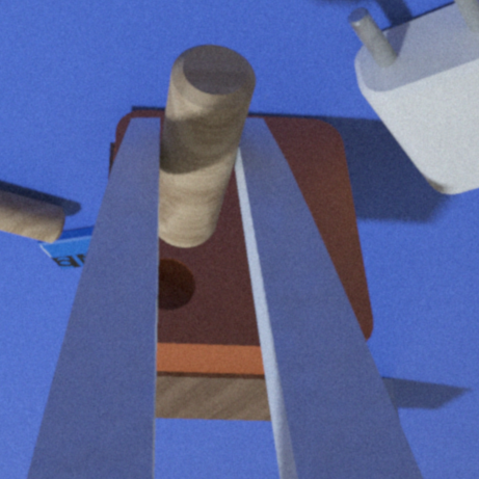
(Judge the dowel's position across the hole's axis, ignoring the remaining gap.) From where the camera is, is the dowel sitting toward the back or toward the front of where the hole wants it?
front
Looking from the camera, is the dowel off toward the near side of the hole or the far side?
Near side
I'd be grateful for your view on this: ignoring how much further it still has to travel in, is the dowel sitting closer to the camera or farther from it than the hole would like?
closer
